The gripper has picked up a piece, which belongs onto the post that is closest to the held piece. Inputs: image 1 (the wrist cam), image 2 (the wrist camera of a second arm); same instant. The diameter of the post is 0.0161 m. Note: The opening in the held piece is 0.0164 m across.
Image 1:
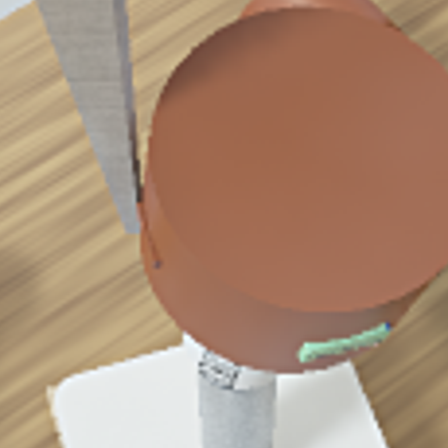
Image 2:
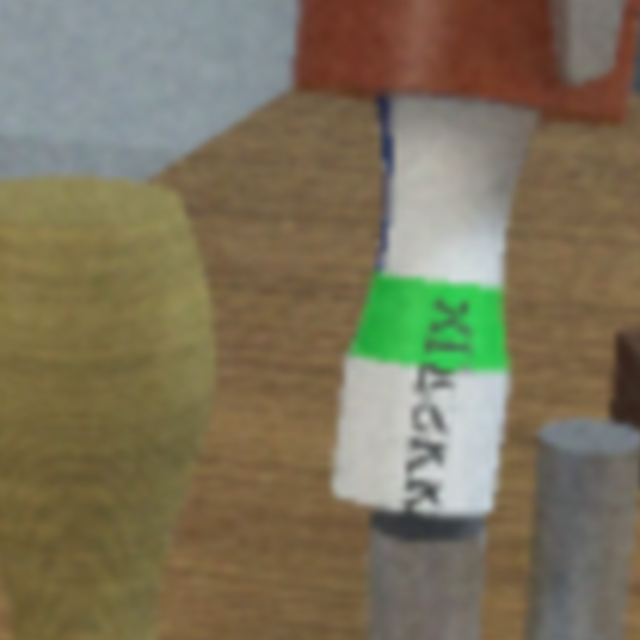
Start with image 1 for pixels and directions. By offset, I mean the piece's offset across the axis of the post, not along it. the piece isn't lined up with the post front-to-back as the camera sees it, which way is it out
back, away from the camera

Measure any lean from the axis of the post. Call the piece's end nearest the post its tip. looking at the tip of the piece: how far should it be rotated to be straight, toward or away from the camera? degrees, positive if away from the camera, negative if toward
-11.4°

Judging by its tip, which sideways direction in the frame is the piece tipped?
Left

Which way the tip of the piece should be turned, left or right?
It should be turned to the right.

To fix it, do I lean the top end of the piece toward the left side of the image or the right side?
Left side
